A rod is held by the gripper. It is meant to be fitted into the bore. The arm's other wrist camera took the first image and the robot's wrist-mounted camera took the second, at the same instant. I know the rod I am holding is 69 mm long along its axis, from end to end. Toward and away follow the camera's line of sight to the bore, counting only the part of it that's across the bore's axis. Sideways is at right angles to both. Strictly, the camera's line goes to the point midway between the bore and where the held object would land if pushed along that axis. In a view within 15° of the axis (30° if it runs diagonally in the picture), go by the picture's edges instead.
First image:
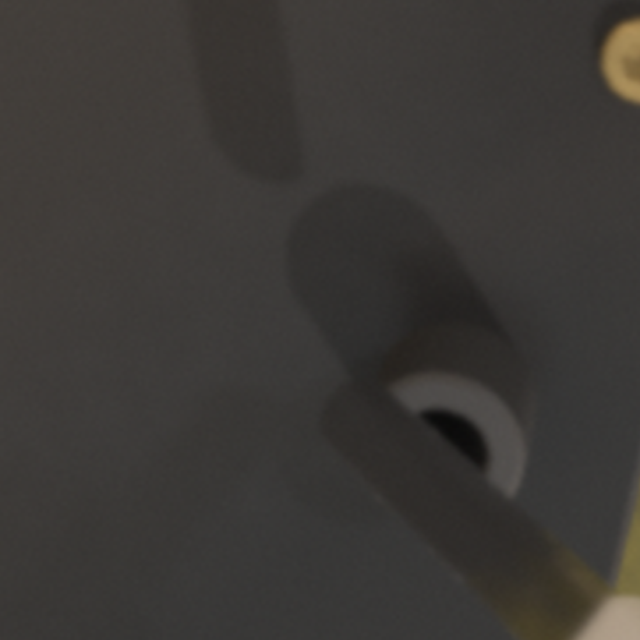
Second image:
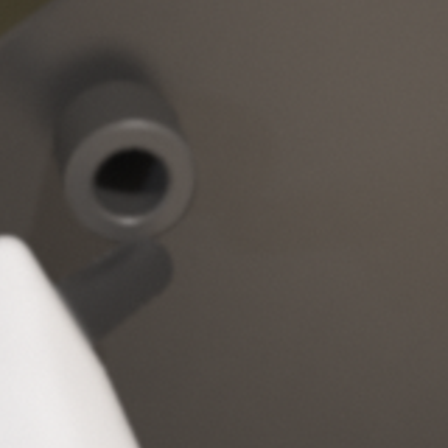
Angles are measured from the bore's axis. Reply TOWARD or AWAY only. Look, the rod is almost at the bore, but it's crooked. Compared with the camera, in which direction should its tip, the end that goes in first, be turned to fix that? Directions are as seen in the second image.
TOWARD

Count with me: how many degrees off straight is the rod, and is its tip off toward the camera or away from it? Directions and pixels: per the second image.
22 degrees, away from the camera.

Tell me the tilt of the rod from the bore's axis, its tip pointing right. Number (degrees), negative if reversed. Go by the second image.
16

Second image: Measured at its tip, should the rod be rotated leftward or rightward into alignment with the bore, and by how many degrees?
Leftward, 16°

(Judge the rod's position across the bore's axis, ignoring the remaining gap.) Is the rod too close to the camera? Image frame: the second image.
No.

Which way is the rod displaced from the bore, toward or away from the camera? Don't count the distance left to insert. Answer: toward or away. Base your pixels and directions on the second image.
away
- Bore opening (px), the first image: x=439, y=455
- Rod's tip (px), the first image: x=358, y=418
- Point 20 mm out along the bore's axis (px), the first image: x=388, y=614
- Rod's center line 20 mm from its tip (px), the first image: x=483, y=537
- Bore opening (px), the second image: x=131, y=185
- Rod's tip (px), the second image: x=142, y=267
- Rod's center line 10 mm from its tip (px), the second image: x=106, y=292
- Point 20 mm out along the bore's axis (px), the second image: x=172, y=310
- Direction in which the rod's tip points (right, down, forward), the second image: [0.39, -0.21, 0.90]
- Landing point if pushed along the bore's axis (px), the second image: x=137, y=249
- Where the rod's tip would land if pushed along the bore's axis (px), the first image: x=366, y=398

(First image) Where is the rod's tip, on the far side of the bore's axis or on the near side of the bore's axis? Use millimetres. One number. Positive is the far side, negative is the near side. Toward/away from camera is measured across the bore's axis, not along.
-1.8

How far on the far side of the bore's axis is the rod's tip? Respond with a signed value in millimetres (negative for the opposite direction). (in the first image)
-1.8
